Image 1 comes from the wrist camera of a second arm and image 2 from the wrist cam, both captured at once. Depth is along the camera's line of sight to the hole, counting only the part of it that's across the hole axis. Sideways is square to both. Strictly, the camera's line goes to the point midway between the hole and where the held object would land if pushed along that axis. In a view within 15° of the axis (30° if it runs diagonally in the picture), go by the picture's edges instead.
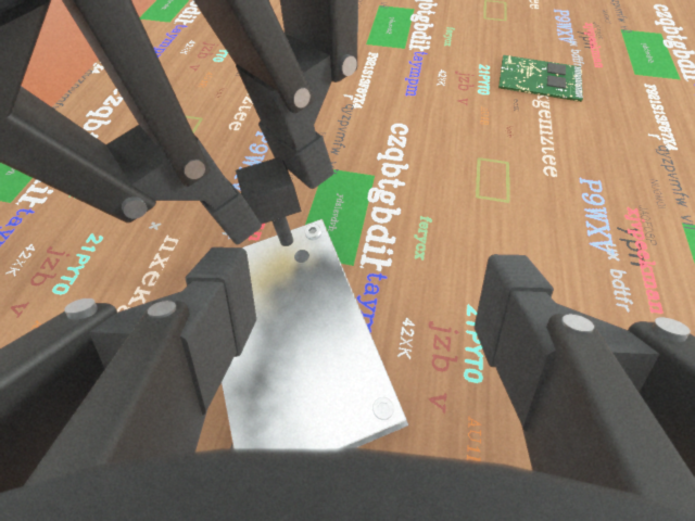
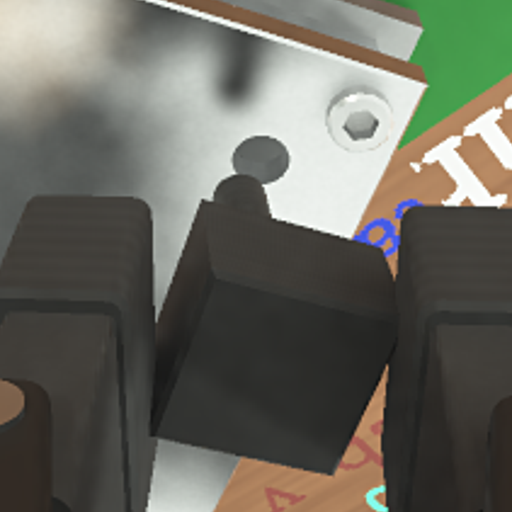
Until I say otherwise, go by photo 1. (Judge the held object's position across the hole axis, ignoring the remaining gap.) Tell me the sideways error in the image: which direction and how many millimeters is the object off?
Left, 3 mm

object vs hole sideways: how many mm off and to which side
3 mm, left

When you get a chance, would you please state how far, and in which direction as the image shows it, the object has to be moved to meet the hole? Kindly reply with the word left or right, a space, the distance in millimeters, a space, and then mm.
right 3 mm

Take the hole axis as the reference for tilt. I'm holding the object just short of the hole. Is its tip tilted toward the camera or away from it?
Toward the camera.

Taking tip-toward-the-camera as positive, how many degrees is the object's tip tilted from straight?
8 degrees

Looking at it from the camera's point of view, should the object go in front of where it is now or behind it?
front

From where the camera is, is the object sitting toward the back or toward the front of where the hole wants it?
back

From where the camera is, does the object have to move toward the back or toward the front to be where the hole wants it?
front
